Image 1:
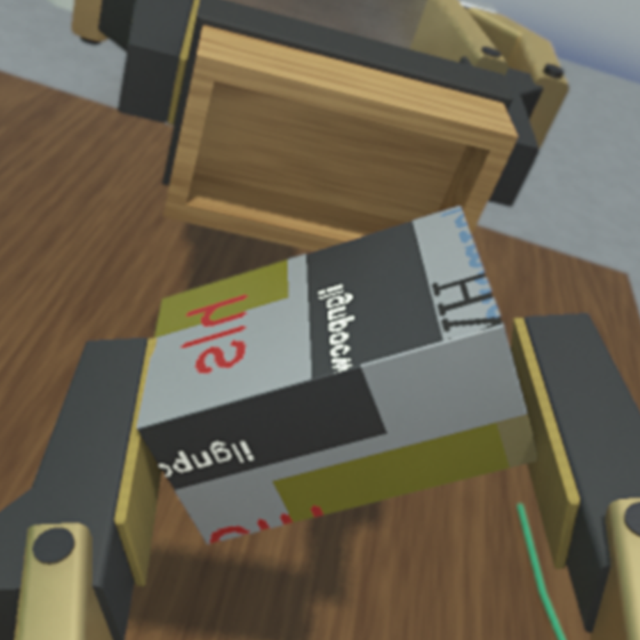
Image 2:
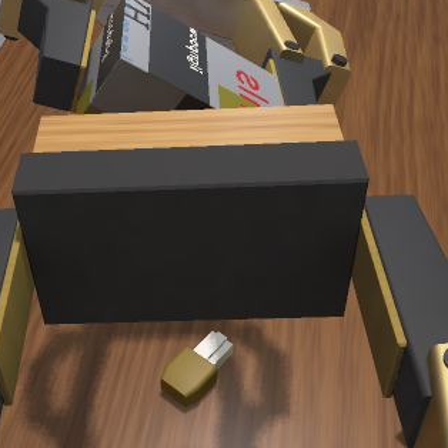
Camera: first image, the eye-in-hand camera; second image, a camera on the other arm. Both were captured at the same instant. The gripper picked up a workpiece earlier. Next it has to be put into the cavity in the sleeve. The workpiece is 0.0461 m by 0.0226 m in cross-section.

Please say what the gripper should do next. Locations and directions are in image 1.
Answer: Tilt the workpiece's back end 3 degrees farther from the camera, pivoting on its leading end. Roll it 35 degrees clockwise, as seen from its back end. Move the workpiece 2.4 mm right and 9.2 mm closer to the camera. Then slide it straight in.

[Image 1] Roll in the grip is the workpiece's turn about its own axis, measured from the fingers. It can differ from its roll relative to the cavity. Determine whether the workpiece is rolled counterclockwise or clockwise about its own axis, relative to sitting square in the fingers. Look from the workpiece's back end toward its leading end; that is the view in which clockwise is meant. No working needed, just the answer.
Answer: Counterclockwise

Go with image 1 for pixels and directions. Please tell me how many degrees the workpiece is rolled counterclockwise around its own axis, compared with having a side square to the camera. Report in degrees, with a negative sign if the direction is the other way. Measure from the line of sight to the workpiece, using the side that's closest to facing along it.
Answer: 14

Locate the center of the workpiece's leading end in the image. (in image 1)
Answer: (330, 313)

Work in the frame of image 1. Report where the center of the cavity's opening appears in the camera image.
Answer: (334, 178)

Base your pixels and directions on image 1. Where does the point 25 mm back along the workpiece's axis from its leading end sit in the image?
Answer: (339, 421)

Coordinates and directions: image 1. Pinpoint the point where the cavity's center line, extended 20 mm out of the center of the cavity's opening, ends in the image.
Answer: (340, 242)

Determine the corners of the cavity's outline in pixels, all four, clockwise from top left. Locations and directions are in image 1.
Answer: (214, 80), (490, 150), (439, 262), (185, 204)

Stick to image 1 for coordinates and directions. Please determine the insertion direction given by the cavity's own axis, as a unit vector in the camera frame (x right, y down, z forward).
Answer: [0.00, -0.62, 0.79]

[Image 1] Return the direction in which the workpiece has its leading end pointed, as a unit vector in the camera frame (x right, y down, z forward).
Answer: [0.00, -0.57, 0.82]

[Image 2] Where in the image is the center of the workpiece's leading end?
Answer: (182, 138)

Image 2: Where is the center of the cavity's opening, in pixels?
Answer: (187, 174)

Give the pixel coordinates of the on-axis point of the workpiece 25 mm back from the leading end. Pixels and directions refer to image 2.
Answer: (181, 77)

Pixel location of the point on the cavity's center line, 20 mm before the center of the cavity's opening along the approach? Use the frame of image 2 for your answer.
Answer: (185, 117)

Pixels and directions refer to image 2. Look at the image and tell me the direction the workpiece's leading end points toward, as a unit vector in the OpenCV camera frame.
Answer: [-0.02, 0.71, -0.71]

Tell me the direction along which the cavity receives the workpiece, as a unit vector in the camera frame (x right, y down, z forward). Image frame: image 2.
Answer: [-0.02, 0.67, -0.74]

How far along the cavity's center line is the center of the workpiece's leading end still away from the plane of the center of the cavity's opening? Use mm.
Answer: 25.4 mm

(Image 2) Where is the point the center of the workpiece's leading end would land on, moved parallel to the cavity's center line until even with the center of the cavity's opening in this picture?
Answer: (184, 210)

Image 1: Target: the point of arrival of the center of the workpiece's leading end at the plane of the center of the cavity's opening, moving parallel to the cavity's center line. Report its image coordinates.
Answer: (324, 225)

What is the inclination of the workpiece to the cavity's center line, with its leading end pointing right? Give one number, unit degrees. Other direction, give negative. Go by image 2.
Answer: 0

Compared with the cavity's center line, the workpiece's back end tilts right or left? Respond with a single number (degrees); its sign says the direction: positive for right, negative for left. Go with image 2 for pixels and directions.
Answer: 0

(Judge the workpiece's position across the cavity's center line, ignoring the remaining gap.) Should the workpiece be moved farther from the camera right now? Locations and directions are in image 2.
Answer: No

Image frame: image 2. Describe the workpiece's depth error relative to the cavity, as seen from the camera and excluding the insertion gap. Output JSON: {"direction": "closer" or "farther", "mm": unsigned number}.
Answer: {"direction": "farther", "mm": 9.4}
